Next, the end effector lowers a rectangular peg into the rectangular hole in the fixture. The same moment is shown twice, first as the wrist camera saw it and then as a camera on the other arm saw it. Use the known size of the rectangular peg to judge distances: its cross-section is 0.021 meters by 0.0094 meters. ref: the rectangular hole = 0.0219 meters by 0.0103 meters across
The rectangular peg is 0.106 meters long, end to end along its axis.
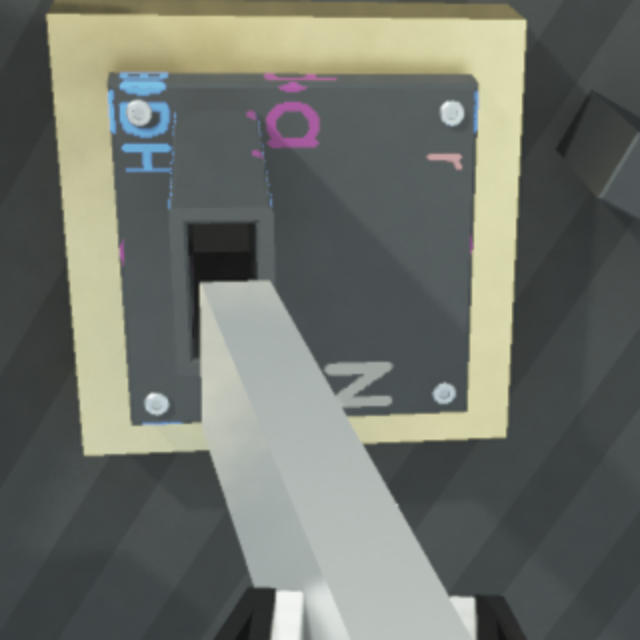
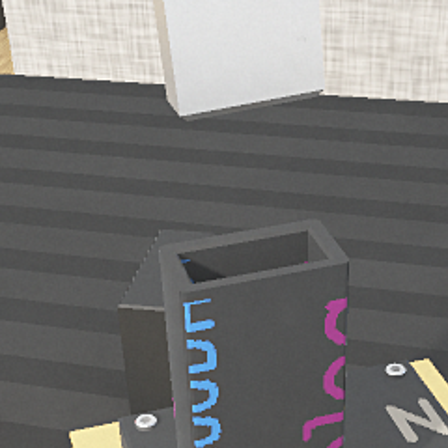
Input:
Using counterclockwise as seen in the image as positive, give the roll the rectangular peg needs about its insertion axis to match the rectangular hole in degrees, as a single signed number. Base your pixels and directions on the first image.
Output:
1.8
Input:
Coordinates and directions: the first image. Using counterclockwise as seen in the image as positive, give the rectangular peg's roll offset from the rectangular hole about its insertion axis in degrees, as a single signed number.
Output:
-1.8
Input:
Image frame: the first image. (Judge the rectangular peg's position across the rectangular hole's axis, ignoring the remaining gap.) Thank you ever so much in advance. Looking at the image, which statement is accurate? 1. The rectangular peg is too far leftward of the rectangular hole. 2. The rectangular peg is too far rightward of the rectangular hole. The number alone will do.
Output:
2
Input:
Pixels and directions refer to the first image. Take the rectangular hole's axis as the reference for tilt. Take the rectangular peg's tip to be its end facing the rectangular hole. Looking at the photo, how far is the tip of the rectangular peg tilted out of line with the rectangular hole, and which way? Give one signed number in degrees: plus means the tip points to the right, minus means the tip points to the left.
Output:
-6.9°
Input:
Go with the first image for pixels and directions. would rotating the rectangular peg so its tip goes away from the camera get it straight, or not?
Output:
no
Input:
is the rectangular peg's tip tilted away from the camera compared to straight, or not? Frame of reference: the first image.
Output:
yes
